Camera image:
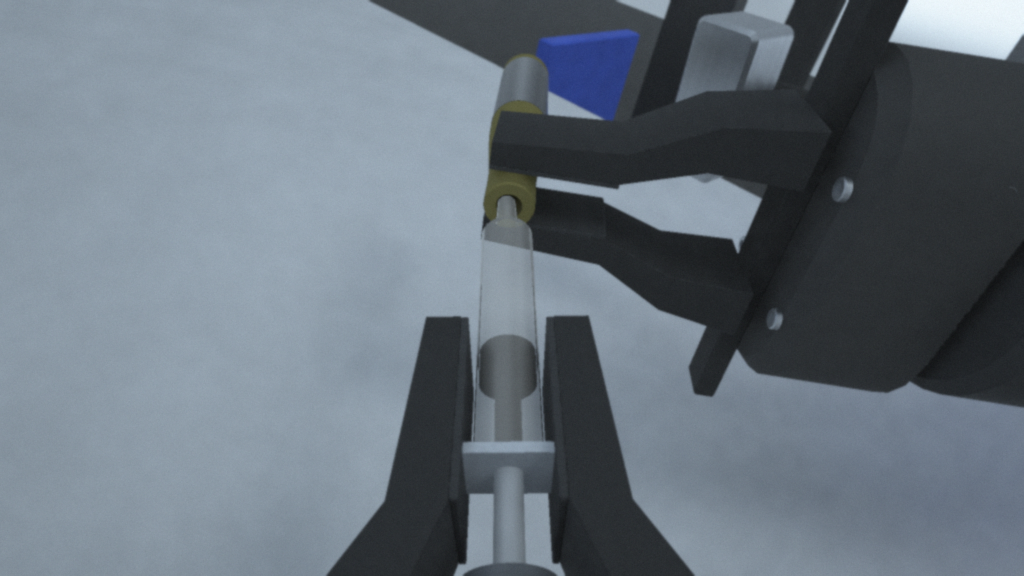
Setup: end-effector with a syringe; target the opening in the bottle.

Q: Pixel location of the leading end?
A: [506, 202]
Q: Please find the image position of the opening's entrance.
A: [508, 206]
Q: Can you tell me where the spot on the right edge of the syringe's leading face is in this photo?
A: [515, 203]
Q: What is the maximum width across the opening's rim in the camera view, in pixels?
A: 27
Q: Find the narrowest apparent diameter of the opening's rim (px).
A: 24
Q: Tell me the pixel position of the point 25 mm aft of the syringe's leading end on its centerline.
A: [507, 286]
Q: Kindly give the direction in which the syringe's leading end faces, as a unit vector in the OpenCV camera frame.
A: [-0.01, -0.68, 0.73]
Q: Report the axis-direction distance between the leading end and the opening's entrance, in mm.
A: 6
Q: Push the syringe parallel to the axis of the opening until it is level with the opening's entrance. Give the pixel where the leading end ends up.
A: [508, 188]
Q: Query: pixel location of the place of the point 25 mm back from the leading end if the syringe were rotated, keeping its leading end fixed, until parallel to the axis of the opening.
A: [497, 274]
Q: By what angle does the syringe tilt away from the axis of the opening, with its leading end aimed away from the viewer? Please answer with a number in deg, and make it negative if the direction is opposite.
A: -6.0
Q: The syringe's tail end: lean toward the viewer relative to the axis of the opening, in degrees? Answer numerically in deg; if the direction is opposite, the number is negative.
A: -6.0
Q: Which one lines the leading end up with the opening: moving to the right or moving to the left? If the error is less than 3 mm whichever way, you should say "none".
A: none
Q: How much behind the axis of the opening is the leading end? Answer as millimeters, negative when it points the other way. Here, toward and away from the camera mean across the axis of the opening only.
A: -4
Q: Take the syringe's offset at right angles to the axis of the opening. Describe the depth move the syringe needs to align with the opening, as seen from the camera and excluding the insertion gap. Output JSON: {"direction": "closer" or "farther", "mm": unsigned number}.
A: {"direction": "farther", "mm": 4}
